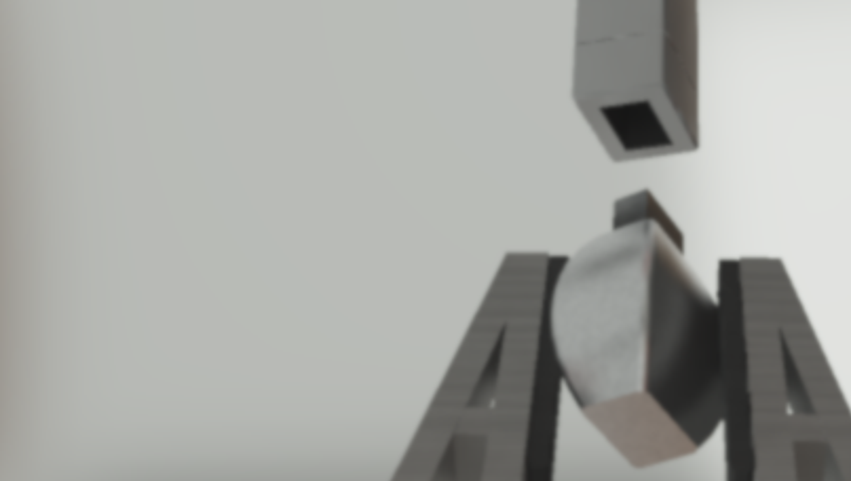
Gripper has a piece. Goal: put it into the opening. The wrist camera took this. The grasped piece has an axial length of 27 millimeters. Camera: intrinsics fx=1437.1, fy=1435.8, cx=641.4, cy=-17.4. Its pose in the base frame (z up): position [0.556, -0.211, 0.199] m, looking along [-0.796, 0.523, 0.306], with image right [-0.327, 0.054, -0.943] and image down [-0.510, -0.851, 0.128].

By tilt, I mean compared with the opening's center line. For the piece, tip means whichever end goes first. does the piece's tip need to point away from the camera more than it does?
no
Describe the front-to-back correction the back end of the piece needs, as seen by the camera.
Leaning away from the camera
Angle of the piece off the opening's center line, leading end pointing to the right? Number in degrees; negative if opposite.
1
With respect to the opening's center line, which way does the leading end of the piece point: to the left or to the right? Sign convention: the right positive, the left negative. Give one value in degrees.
1
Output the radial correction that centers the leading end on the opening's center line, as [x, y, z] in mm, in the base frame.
[0.6, -0.1, 1.5]
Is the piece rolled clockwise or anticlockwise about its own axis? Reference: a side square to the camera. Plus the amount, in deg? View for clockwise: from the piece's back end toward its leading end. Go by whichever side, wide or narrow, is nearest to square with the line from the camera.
31° anticlockwise
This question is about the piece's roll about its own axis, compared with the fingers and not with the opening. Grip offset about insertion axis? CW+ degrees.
-30°
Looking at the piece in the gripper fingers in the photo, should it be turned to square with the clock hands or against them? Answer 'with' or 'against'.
with
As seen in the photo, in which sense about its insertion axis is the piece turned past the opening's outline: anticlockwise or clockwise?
anticlockwise
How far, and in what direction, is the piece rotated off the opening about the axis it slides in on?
12 degrees counterclockwise
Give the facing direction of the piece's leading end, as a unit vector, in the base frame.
[-0.31, 0.94, 0.12]
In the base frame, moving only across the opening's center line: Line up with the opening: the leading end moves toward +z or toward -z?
+z
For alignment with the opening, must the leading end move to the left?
yes
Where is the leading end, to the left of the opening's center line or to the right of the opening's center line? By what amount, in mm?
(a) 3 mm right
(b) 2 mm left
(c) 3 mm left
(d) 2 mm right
d
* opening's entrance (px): (636, 126)
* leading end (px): (649, 216)
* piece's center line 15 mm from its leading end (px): (644, 327)
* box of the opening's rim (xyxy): [601, 101, 670, 150]
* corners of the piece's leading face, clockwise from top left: (616, 199), (647, 188), (682, 232), (651, 243)
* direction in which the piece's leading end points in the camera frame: [0.04, -0.63, 0.78]
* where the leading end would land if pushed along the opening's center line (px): (650, 127)
